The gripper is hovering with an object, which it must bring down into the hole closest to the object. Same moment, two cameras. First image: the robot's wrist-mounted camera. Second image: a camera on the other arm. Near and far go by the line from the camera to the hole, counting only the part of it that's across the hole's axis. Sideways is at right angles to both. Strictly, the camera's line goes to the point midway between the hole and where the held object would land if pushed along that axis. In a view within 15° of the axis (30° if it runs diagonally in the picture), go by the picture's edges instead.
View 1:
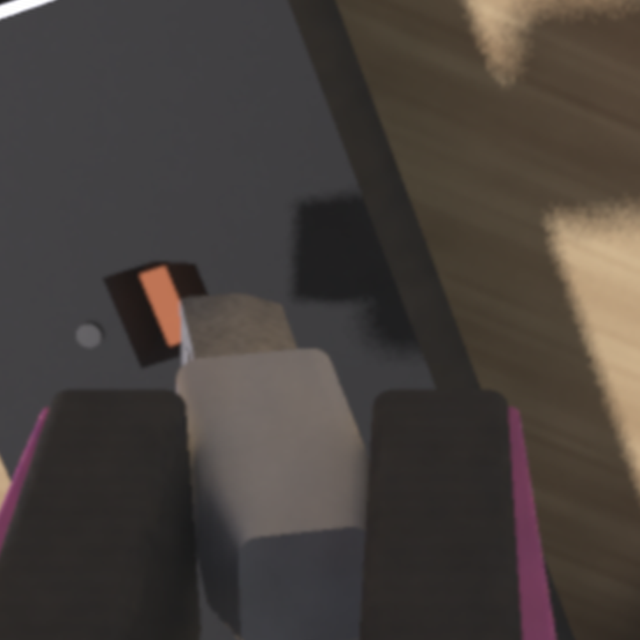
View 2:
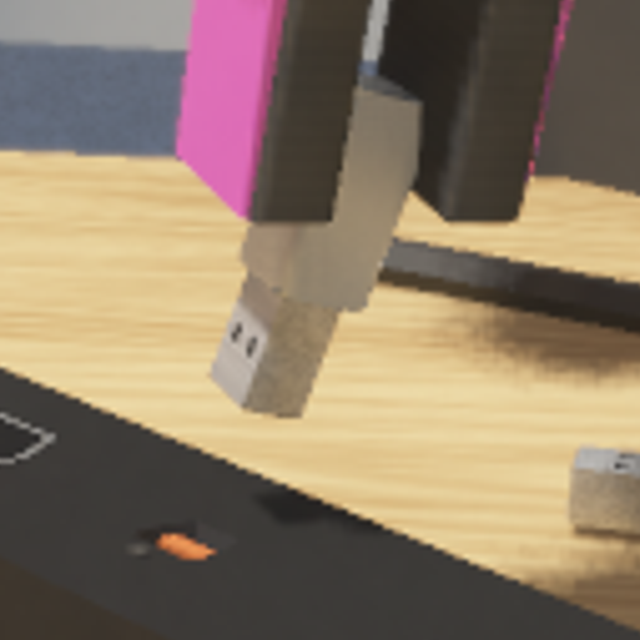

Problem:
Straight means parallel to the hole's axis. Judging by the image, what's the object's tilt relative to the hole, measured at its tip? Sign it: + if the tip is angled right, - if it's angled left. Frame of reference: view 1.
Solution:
-16.5°
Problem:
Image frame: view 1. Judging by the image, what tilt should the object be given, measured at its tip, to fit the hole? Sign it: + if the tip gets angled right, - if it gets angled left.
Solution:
16.5°
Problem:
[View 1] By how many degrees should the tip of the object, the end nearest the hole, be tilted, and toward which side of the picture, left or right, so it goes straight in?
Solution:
16.5° to the right
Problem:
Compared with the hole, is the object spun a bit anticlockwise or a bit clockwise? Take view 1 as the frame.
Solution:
clockwise
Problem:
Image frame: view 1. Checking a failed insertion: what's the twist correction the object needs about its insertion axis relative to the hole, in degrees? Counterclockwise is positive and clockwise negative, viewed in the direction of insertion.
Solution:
19.7°
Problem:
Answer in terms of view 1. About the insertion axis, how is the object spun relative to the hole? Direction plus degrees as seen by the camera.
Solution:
CW 19.7°
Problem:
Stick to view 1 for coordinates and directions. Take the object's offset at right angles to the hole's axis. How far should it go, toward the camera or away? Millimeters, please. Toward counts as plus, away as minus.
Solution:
-5.2 mm
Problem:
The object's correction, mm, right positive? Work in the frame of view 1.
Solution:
-5.6 mm
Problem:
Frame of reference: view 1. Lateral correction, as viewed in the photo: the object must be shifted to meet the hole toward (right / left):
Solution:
Left
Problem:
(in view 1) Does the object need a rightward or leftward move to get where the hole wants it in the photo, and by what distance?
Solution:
Leftward, 5.6 mm
